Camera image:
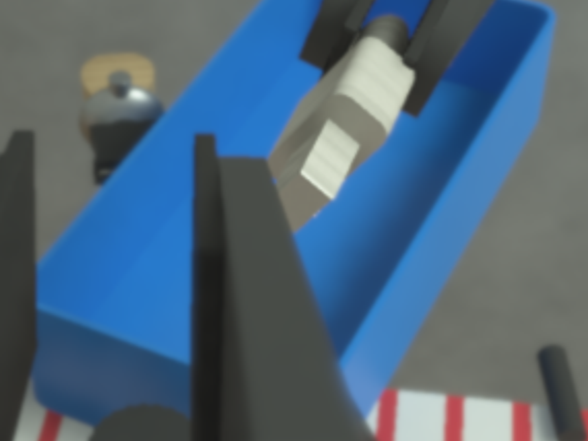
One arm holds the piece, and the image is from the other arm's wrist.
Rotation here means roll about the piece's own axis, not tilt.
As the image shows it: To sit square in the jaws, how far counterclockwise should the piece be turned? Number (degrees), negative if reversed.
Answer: 16
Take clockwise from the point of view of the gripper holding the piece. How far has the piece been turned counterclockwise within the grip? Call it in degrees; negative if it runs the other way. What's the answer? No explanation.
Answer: 16
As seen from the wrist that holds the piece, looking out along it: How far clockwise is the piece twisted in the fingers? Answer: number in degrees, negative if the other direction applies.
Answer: -16
